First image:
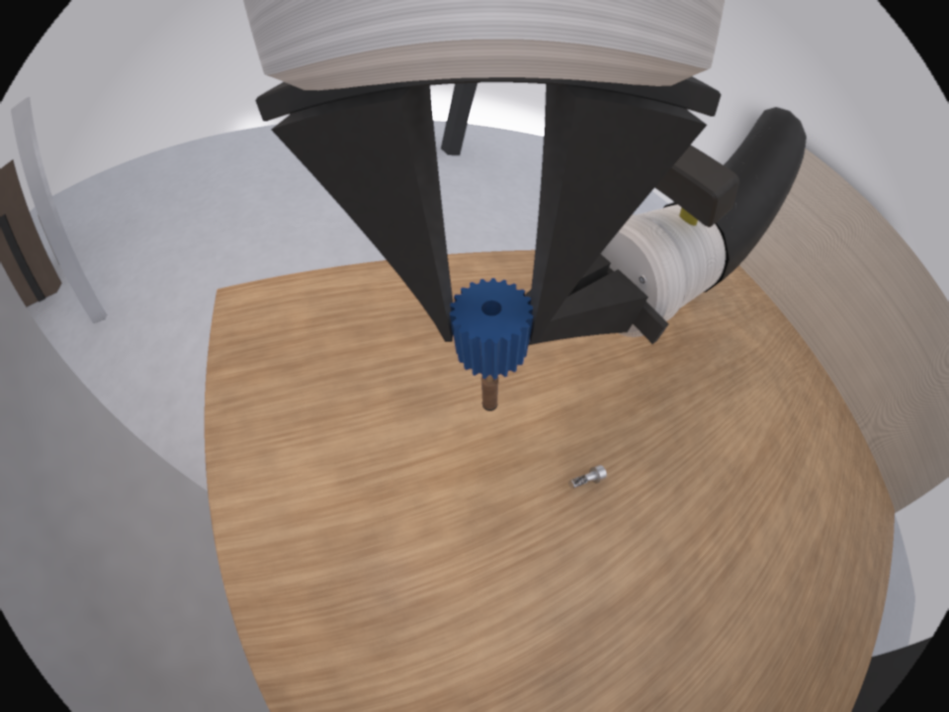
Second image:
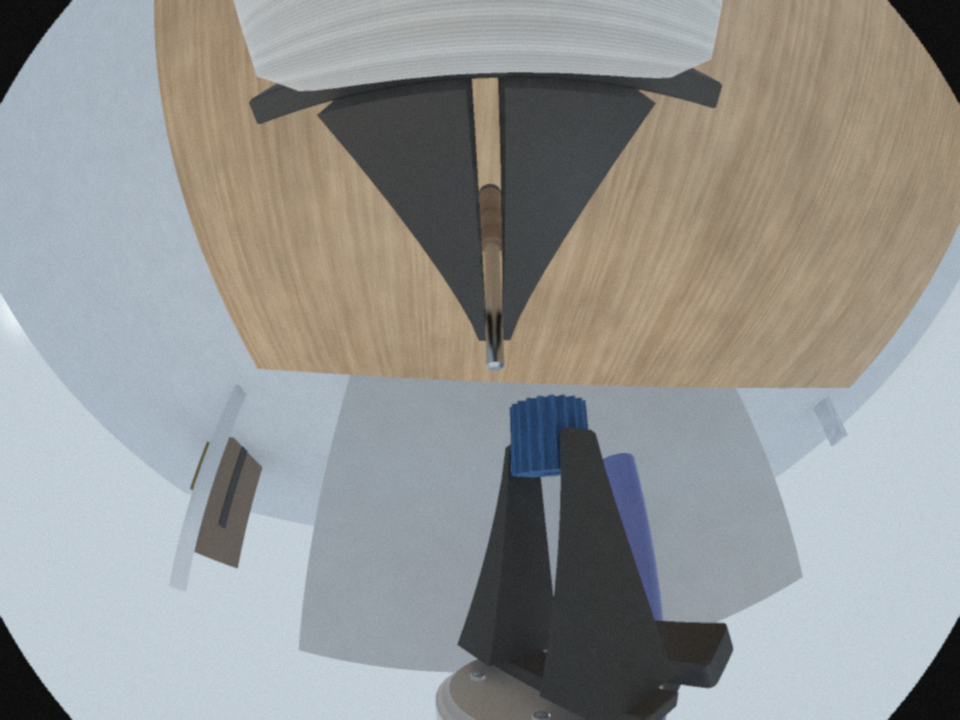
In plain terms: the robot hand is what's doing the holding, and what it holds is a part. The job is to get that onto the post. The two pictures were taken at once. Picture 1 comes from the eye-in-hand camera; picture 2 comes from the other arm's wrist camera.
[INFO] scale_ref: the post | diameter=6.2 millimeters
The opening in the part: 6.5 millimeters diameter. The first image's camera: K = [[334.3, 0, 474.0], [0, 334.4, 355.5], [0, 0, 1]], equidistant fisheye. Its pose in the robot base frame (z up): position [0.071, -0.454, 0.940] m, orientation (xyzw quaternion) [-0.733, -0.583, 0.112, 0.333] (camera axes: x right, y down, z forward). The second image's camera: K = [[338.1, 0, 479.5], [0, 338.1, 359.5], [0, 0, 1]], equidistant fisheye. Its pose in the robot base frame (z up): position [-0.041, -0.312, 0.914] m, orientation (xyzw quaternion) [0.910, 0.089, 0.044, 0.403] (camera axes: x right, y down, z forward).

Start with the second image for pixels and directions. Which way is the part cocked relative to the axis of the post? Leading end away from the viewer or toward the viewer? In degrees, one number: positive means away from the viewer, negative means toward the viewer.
0

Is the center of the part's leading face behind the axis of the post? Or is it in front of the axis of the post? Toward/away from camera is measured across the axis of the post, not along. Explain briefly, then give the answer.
The second image: leading end at (547, 406), post at (495, 368)
The first image: leading end at (491, 347), post at (489, 320)
Let g be the gap along the axis, d the offset away from the second image's camera, and s the offset to the right in the second image
s ≈ 17.2 mm
In the second image it looks 13.7 mm out along the axis: 0.92 g + 0.39 d - 0.03 s = 13.7
In the first image it looks 0.7 mm across the axis (right is positive): -0.8 d + 0.6 s = 0.7
Solving: g = 10.4 mm, d = 12.0 mm
Answer: Behind

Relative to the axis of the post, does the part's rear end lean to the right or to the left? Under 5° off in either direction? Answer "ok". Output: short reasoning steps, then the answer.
Leading end at (547, 406)
20 mm back along its center line: (551, 463)
If it were straight, that would be at (551, 463)
The difference has a component of 0.0 px to the right
At about 2.97 px/mm, that's 0.0 / 2.97 = 0.0 mm
Its rear end leans asin(0.0 / 20) = 0° that way
Answer: ok

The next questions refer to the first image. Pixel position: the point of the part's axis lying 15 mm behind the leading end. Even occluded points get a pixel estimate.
(491, 323)

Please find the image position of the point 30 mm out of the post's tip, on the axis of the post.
(488, 270)

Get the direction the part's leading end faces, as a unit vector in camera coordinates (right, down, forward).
[0.04, 0.52, 0.85]

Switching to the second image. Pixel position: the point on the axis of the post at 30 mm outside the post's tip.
(497, 460)

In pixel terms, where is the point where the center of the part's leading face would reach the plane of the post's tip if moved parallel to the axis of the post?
(545, 379)

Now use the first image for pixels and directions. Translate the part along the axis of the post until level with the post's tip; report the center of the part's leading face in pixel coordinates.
(491, 361)

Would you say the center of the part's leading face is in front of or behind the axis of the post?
In front
